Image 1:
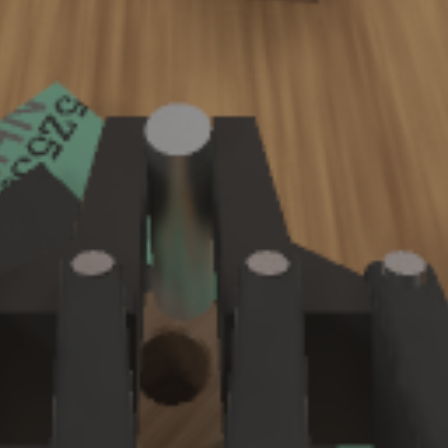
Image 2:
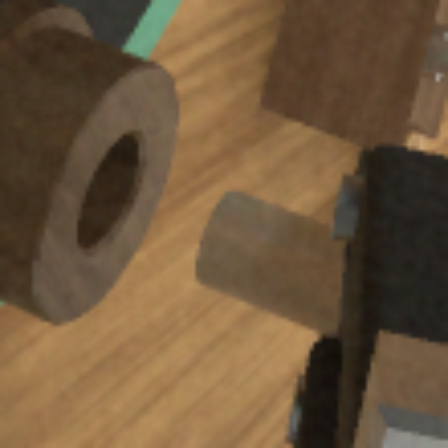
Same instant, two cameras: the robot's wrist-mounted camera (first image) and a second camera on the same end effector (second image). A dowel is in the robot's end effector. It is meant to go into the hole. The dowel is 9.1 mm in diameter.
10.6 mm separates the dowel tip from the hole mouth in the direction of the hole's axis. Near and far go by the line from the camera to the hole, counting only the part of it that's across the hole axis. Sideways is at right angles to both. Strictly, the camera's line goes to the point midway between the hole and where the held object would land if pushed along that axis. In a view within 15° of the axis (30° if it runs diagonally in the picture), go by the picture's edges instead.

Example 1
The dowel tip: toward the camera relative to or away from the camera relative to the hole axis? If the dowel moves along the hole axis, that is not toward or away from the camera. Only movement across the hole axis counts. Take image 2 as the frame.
away
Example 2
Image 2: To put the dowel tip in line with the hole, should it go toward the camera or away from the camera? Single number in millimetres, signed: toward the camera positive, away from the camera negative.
4
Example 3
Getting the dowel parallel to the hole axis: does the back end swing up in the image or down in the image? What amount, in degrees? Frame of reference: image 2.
down, 1 deg
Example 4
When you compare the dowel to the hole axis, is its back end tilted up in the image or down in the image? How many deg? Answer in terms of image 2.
up, 1 deg
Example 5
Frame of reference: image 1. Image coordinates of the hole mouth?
(171, 365)
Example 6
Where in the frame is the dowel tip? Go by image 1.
(183, 291)
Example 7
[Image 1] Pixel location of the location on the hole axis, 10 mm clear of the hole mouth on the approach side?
(171, 317)
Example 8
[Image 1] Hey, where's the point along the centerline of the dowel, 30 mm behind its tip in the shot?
(178, 137)
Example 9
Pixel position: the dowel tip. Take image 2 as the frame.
(219, 236)
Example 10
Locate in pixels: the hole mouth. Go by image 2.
(113, 192)
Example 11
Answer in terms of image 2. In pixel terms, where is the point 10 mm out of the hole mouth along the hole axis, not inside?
(199, 229)
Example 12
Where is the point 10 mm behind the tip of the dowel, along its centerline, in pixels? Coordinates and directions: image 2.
(309, 272)
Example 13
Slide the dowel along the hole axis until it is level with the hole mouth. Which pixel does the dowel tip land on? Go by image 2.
(128, 198)
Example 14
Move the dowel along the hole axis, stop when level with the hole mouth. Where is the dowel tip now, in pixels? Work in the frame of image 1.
(183, 340)
